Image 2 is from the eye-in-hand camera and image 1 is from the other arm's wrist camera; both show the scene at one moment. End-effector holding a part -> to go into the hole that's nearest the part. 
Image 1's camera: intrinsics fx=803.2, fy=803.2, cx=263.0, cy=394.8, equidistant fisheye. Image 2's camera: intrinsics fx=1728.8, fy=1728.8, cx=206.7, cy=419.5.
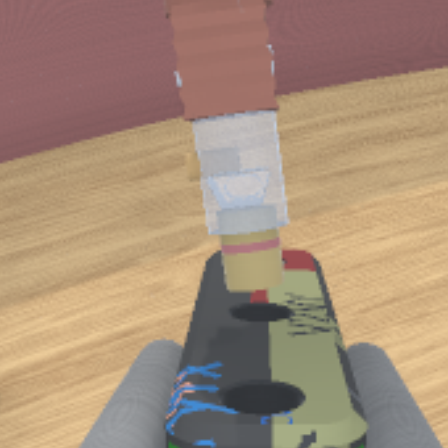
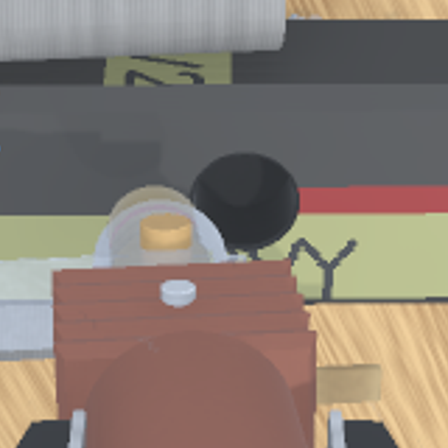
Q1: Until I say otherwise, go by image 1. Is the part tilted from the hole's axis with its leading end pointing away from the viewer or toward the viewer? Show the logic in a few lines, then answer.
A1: If it were straight, the part would be seen about 75° from end-on
It's seen about 80° from end-on
Its tail end leans 80 - 75 = 5° away from the viewer, so its leading end points toward the viewer
Answer: Toward
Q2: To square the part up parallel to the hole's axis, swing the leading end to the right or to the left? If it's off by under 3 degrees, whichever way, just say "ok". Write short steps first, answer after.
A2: Leading end at (255, 285)
30 mm back along its center line: (229, 85)
If it were straight, that would be at (259, 83)
The difference has a component of 29.8 px to the left
At about 6.99 px/mm, that's 29.8 / 6.99 = 4.3 mm
Its tail end leans asin(4.3 / 30) = 8° that way, so its leading end points to the right
Answer: Left
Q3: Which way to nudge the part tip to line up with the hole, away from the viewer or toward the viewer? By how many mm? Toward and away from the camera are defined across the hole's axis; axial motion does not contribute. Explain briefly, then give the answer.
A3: Image 1: leading end at (255, 285), hole at (260, 311)
Image 2: leading end at (153, 229), hole at (244, 202)
Let g be the gap along the axis, d the offset away from image 1's camera, and s the offset to the right in image 1
s ≈ -0.8 mm
In image 1 it looks 3.9 mm out along the axis: 0.95 g + 0.3 d = 3.9
In image 2 it looks -8.6 mm across the axis (right is positive): 1.0 d - 0.04 s = -8.6
Solving: g = 6.8 mm, d = -8.6 mm
Answer: 8.6 mm away
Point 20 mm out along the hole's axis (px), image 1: (262, 189)
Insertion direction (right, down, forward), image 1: [-0.02, 0.92, 0.39]
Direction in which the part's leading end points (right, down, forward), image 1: [0.13, 0.94, 0.31]
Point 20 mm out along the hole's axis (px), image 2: (248, 309)
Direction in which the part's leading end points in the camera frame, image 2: [-0.09, -0.45, 0.89]
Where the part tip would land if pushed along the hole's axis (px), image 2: (155, 195)
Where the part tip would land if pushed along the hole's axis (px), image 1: (255, 328)
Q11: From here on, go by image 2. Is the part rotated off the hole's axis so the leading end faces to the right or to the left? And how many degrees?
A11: 5 degrees left
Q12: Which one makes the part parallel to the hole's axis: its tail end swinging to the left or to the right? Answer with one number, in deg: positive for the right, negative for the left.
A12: -5
